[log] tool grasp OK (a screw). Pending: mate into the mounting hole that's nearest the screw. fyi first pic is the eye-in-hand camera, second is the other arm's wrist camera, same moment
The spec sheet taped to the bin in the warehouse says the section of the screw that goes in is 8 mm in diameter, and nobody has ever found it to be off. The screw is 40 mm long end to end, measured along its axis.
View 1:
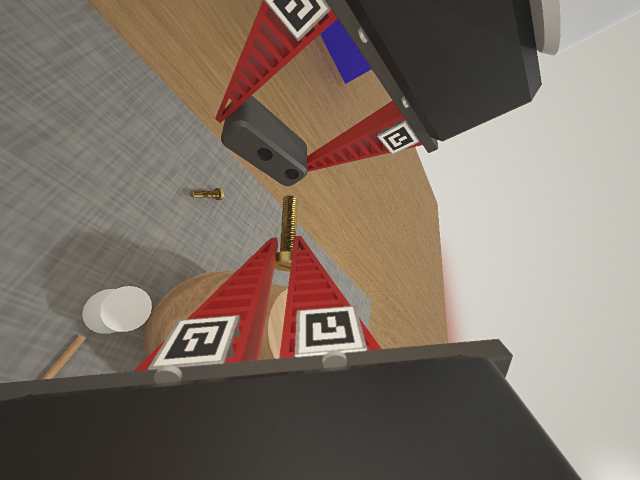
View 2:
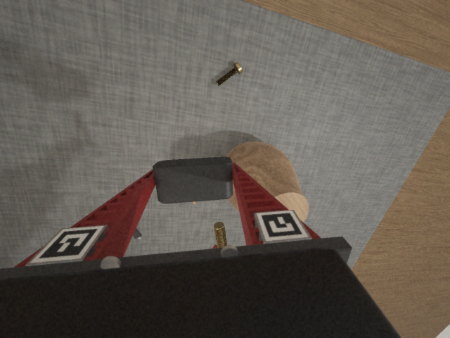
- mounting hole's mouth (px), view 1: (291, 174)
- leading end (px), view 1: (290, 198)
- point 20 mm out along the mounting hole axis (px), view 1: (291, 199)
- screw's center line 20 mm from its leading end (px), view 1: (288, 231)
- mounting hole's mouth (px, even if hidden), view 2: (220, 195)
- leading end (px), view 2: (218, 225)
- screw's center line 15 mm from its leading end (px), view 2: (221, 240)
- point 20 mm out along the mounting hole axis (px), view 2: (222, 220)
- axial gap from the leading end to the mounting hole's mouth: 22.0 mm
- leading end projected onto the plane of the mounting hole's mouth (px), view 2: (217, 197)
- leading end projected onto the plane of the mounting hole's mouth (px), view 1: (290, 169)
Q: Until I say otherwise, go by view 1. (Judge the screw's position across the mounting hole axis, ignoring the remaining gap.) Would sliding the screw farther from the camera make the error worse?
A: No
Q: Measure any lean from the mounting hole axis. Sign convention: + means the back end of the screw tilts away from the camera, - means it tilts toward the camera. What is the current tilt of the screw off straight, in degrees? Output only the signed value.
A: +8
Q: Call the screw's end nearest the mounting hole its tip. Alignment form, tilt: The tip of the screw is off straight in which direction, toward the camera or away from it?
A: The tip is off straight by 8° toward the camera.
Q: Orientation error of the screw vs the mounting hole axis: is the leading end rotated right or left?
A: right
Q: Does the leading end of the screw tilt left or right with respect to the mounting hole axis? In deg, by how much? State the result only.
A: 2° right
